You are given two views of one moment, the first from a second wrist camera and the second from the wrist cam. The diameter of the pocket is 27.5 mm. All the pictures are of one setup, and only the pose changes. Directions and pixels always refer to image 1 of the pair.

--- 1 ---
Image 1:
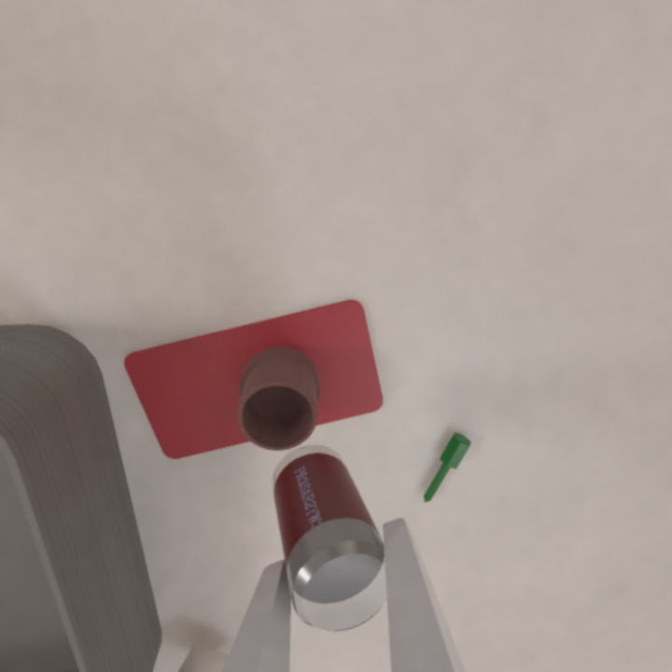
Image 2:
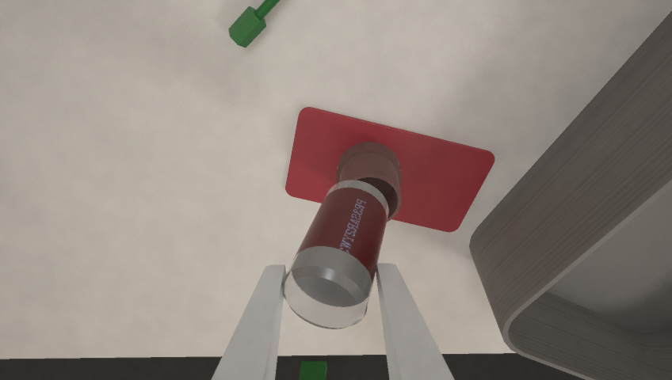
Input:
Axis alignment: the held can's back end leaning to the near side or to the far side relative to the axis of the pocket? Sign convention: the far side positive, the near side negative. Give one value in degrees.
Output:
-6
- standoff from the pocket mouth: 22.9 mm

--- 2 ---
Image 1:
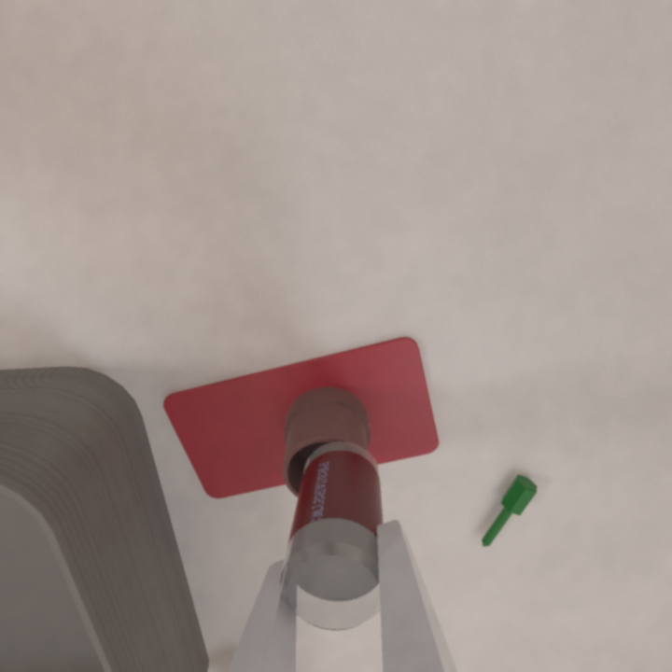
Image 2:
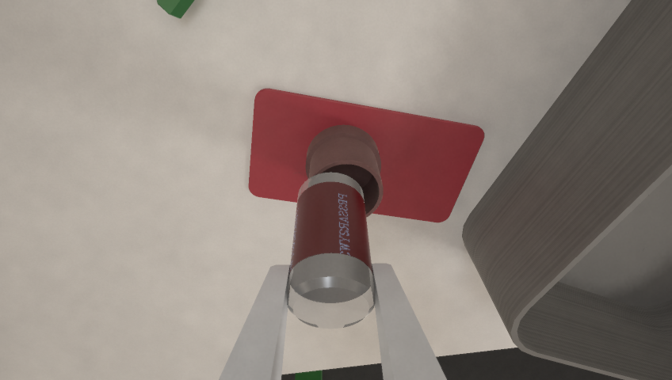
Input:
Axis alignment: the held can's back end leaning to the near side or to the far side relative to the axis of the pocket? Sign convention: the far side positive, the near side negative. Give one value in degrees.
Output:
-7
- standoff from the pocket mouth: 1.7 mm

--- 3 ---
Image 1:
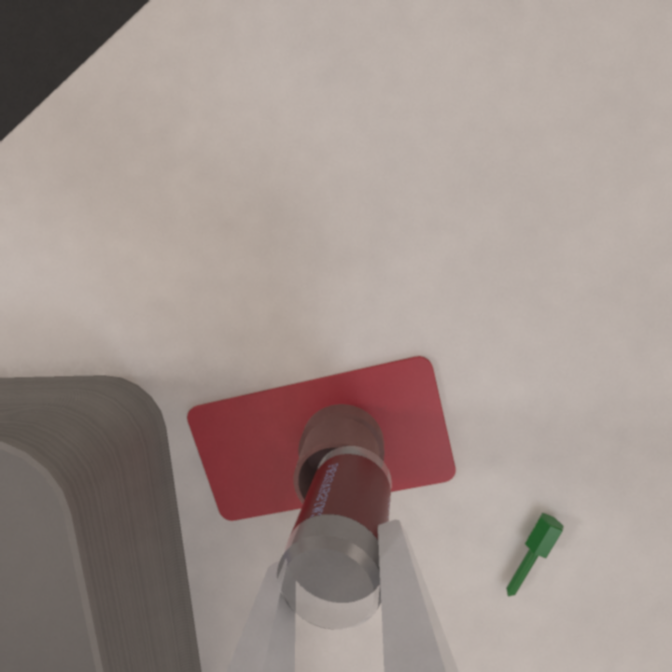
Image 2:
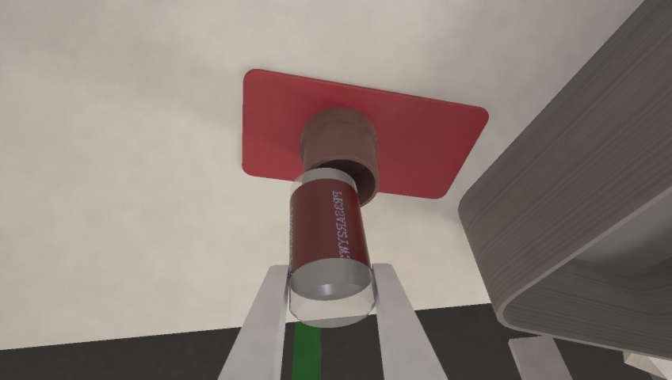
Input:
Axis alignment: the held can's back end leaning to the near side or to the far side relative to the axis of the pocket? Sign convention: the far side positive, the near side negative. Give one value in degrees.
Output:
0
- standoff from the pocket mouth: 1.3 mm

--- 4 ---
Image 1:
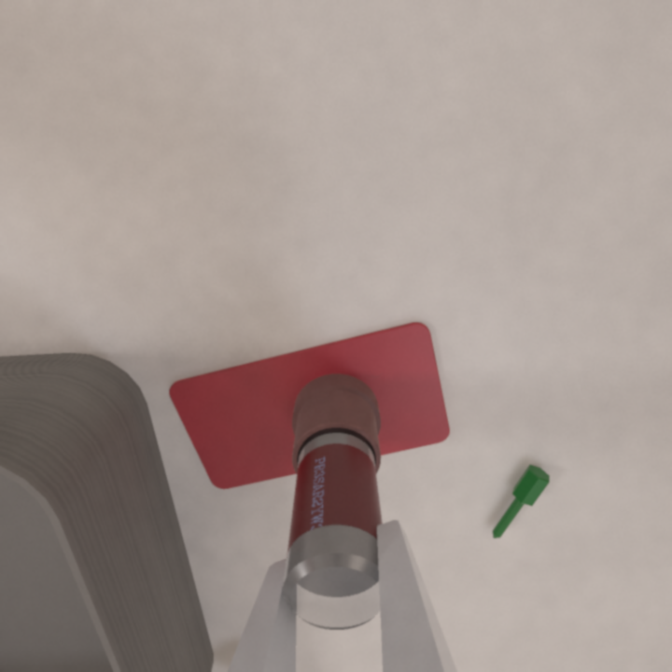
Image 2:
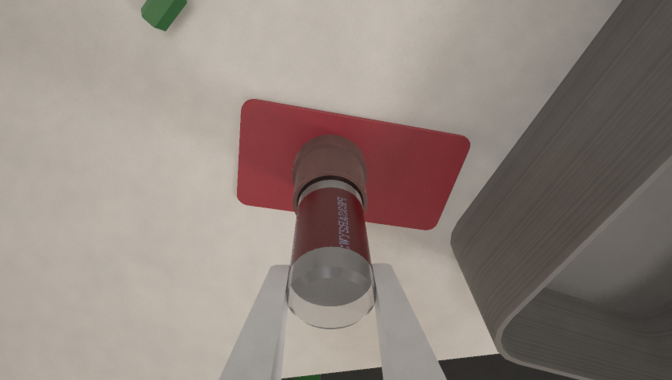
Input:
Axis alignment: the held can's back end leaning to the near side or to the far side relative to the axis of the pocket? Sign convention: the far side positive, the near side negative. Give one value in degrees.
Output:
0
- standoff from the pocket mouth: 0.2 mm
